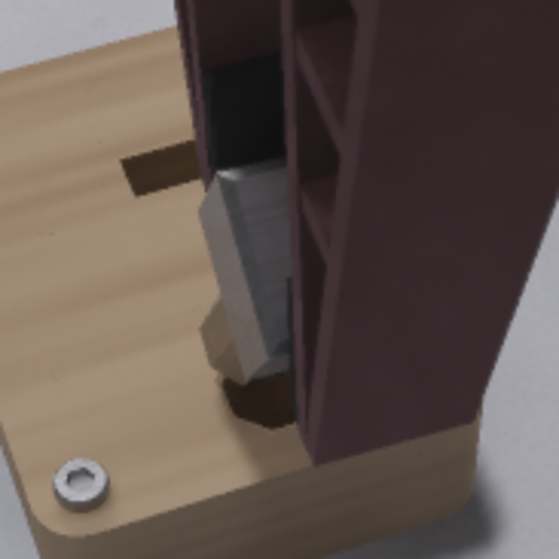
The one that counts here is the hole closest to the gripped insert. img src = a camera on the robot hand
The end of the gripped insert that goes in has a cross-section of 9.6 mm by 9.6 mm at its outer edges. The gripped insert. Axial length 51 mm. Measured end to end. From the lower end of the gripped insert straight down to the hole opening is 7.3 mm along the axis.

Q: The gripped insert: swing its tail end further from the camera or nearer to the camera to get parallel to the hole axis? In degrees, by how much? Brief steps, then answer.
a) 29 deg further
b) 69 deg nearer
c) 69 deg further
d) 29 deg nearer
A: Lower end at (249, 336)
20 mm back along its center line: (277, 305)
If it were straight, that would be at (241, 205)
The difference has a component of 82.3 px nearer to the camera
At about 8.51 px/mm, that's 82.3 / 8.51 = 9.7 mm
Its tail end leans asin(9.7 / 20) = 29° that way, so its lower end points further from the camera
Answer: a

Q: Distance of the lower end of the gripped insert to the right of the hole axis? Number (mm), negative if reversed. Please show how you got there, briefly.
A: Lower end at (249, 336), hole at (274, 382)
Gap along the axis ≈ 7.3 mm
Pushed straight in, it lands at (252, 378)
Its miss has a component of 22.1 px to the left
Scale that way ≈ 9.54 px/mm
Offset = 22.1 / 9.54 = 2.3 mm
Answer: -2.3

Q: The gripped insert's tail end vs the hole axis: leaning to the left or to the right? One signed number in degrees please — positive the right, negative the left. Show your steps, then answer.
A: Lower end at (249, 336)
20 mm back along its center line: (277, 305)
If it were straight, that would be at (241, 205)
The difference has a component of 30.5 px to the right
At about 10.87 px/mm, that's 30.5 / 10.87 = 2.8 mm
Its tail end leans asin(2.8 / 20) = 8° that way, so its lower end points to the left
Answer: 8

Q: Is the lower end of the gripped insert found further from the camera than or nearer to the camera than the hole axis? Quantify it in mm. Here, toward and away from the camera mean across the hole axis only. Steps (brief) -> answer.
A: Lower end at (249, 336), hole at (274, 382)
Gap along the axis ≈ 7.3 mm
Pushed straight in, it lands at (252, 378)
Its miss has a component of 5.0 px further from the camera
Scale that way ≈ 7.78 px/mm
Offset = 5.0 / 7.78 = 0.6 mm
Answer: 0.6 mm further

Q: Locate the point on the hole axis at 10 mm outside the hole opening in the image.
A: (272, 323)
